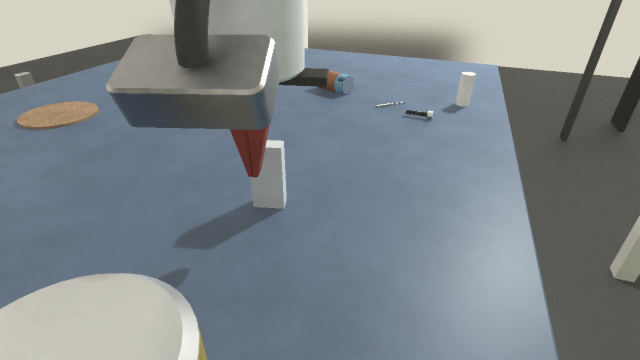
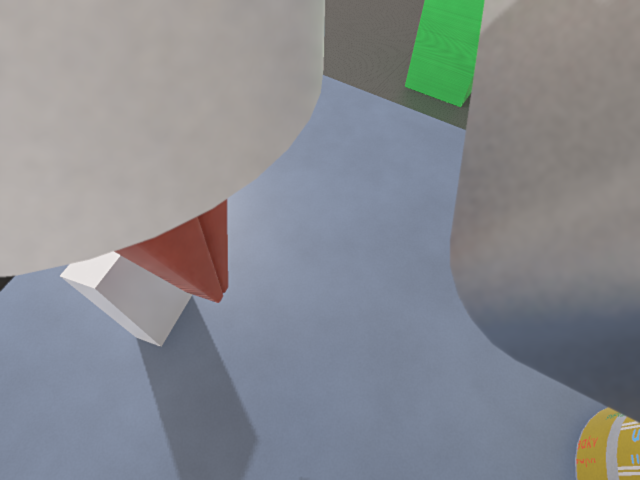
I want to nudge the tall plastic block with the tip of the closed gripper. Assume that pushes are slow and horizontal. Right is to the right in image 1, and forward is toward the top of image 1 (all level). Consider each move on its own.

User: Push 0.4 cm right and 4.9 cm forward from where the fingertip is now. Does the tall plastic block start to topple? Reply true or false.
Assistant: true

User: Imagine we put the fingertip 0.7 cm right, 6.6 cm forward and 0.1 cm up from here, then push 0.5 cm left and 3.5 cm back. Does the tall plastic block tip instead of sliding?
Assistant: Yes.

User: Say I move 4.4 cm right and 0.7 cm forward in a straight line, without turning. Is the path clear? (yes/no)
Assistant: yes
